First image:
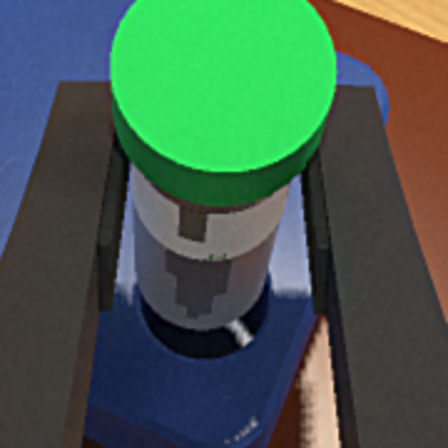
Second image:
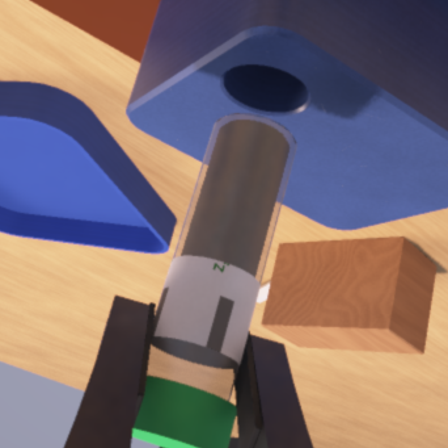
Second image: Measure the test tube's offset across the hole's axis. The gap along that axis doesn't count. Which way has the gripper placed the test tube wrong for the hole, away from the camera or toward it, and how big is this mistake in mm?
Away from the camera, 1.2 mm.
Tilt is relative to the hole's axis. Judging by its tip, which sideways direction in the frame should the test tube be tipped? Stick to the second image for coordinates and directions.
Left
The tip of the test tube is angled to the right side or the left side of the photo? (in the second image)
It is angled to the right side.
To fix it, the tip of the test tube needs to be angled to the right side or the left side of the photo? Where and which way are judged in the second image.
It needs to be angled to the left side.
